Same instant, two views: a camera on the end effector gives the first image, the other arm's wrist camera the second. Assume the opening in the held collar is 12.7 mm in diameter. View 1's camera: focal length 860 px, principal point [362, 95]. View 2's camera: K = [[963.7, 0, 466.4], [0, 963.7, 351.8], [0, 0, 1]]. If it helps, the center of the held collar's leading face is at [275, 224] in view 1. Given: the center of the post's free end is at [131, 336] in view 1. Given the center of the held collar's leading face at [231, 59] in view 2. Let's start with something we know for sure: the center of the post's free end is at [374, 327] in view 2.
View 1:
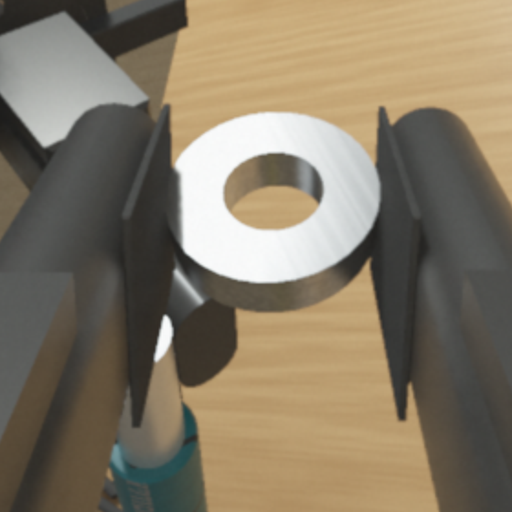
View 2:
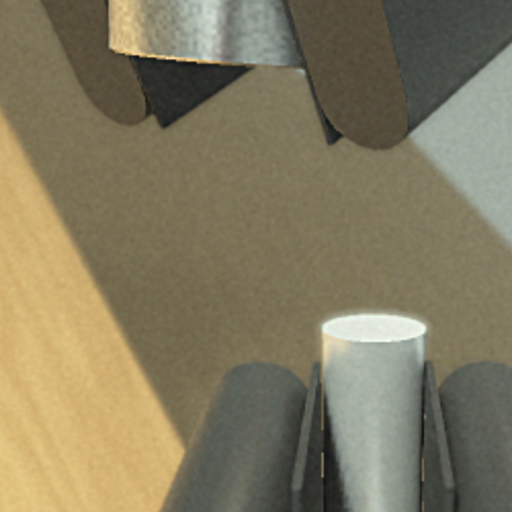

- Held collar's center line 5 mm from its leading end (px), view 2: [231, 14]
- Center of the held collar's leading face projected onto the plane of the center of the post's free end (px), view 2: [239, 297]
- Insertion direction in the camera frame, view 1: [-0.08, 0.72, 0.69]
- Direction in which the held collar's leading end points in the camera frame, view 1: [-0.03, 0.71, 0.71]
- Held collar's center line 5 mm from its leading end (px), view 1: [274, 200]
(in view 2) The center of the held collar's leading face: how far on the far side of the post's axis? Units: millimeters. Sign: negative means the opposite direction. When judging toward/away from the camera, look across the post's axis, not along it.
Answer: 15
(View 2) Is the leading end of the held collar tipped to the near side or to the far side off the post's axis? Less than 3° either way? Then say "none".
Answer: none
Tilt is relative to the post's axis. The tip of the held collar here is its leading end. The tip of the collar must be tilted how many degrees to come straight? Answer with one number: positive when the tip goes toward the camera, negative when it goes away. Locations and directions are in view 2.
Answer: +1.7°
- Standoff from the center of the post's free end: 28 mm
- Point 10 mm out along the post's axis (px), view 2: [375, 239]
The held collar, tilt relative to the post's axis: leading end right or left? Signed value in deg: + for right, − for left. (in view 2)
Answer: -2.7
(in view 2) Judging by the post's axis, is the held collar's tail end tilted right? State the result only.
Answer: Yes
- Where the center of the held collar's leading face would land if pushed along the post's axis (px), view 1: [274, 337]
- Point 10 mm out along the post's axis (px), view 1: [123, 299]
